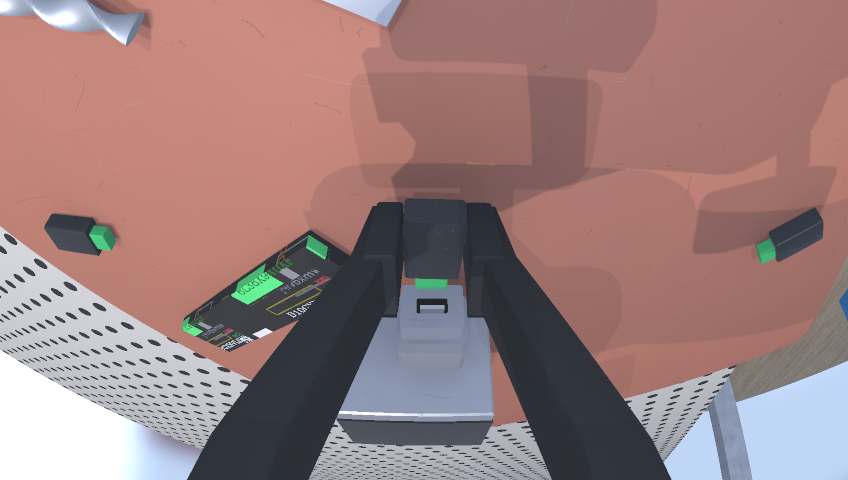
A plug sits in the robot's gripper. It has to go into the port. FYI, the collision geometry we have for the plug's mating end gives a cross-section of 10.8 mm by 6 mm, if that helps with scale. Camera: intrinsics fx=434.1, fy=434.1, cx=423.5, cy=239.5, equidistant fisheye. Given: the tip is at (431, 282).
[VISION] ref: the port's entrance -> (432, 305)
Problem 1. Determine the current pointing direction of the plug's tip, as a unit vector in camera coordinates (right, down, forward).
[-0.02, 0.63, 0.78]

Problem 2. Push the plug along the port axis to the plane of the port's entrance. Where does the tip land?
(431, 295)

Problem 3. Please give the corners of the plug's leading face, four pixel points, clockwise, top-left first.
(415, 274), (446, 275), (446, 289), (414, 289)

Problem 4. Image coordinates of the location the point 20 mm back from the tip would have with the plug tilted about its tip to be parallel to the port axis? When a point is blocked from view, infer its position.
(431, 246)

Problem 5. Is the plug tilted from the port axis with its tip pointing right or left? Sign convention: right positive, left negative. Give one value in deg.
-2

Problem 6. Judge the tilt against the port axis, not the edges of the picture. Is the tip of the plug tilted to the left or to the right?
The tip is tilted to the left.

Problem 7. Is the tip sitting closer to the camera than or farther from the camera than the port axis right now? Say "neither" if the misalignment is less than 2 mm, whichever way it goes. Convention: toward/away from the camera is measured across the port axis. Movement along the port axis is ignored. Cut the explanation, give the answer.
farther

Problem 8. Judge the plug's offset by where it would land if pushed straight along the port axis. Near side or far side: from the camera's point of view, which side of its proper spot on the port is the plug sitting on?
Far side

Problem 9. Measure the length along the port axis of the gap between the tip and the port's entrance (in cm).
0.9
